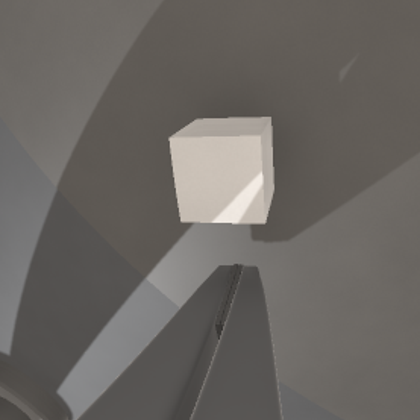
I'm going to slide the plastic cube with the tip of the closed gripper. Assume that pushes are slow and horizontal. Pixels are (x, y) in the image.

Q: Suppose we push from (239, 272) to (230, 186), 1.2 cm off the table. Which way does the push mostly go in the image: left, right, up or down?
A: up

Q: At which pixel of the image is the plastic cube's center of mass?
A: (227, 166)

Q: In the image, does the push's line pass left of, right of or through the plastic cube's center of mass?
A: Through it

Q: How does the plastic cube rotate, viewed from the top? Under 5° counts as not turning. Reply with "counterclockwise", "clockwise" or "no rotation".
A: no rotation
